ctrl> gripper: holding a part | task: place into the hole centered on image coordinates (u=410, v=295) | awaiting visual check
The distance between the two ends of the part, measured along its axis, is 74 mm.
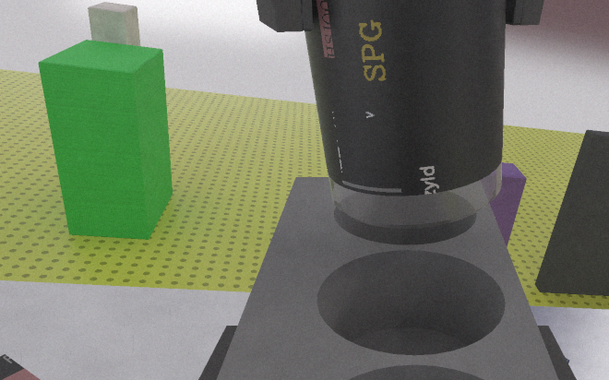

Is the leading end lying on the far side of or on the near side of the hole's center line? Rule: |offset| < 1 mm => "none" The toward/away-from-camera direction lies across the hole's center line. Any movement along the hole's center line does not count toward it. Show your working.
Leading end at (415,192), hole at (410,295)
Gap along the axis ≈ 16.6 mm
Pushed straight in, it lands at (414,247)
Its miss has a component of 46.9 px to the far side
Scale that way ≈ 1.97 px/mm
Offset = 46.9 / 1.97 = 23.8 mm
So: Far side

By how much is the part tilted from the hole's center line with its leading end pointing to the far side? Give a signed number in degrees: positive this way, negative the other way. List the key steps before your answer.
If it were straight, the part would be seen about 67° from end-on
It's seen about 66° from end-on
Its tail end leans 67 - 66 = 1° to the near side, so its leading end points to the far side
So: 1

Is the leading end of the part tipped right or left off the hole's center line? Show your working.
Leading end at (415,192)
30 mm back along its center line: (407,74)
If it were straight, that would be at (419,72)
The difference has a component of 11.7 px left
At about 4.29 px/mm, that's 11.7 / 4.29 = 2.7 mm
Its tail end leans asin(2.7 / 30) = 5° that way, so its leading end points right
So: Right

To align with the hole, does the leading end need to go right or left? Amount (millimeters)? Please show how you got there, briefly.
Leading end at (415,192), hole at (410,295)
Gap along the axis ≈ 16.6 mm
Pushed straight in, it lands at (414,247)
Its miss has a component of 2.4 px right
Scale that way ≈ 3.85 px/mm
Offset = 2.4 / 3.85 = 0.6 mm
So: Left, 0.6 mm

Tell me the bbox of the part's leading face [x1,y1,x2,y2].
[340, 163, 493, 228]

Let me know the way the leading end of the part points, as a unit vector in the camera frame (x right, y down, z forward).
[0.09, 0.84, 0.54]

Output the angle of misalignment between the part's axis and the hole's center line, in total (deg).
5°
